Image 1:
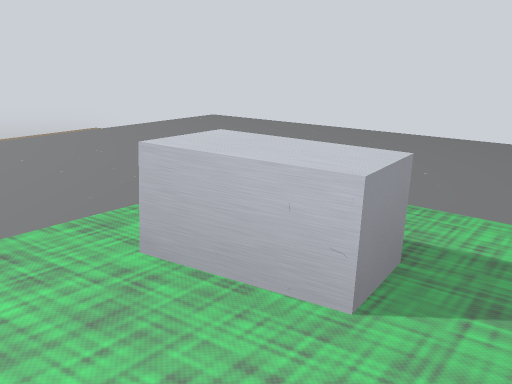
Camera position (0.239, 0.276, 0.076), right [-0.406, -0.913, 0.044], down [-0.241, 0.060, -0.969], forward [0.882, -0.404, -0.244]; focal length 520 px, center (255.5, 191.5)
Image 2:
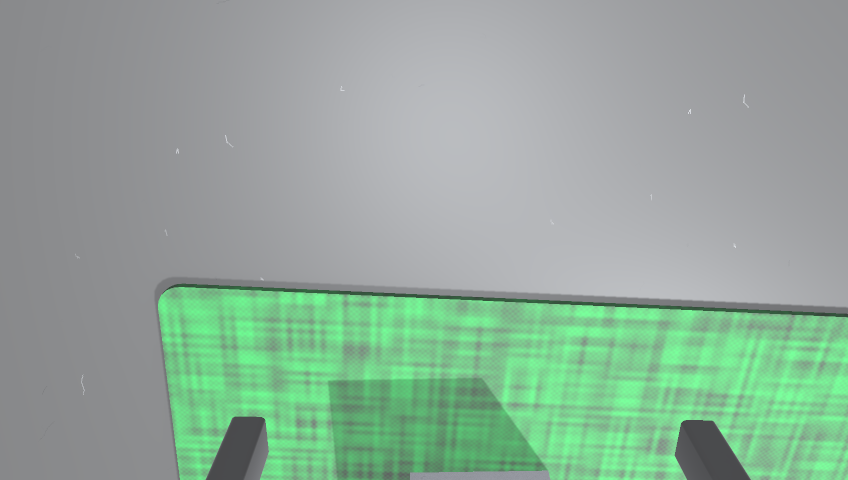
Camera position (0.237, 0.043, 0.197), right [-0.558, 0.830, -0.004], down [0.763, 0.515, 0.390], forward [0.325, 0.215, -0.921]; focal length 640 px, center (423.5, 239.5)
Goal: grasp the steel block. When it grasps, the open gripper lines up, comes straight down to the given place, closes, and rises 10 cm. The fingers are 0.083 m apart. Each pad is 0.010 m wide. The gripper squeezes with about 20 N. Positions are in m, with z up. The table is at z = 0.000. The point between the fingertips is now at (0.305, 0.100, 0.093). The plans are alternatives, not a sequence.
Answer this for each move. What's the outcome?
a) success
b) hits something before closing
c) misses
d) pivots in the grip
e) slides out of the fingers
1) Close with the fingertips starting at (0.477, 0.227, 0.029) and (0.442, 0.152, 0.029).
e
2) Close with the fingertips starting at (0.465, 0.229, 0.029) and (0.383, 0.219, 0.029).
e
